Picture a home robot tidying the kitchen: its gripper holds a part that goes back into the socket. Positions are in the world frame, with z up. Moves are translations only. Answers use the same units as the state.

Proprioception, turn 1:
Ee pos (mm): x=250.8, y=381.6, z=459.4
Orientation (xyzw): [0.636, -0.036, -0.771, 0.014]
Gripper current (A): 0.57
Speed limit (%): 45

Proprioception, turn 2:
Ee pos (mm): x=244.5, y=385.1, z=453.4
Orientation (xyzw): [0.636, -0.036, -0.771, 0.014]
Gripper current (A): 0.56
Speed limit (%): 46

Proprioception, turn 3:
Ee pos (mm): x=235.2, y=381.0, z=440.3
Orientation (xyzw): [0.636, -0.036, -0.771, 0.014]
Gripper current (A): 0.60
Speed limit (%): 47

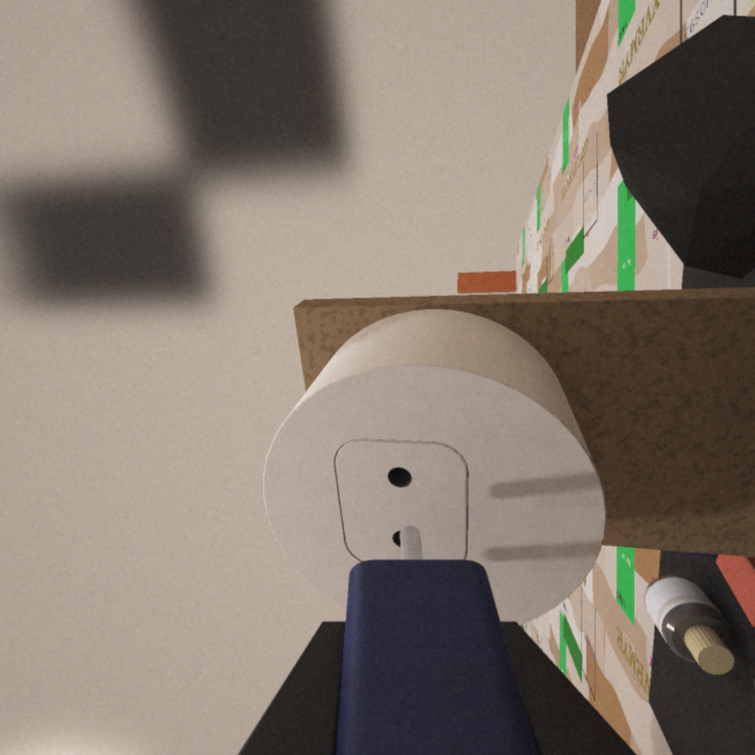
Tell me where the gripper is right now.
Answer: x=235.2, y=381.0, z=440.3

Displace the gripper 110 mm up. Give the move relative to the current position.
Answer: x=0.0, y=0.0, z=110.0
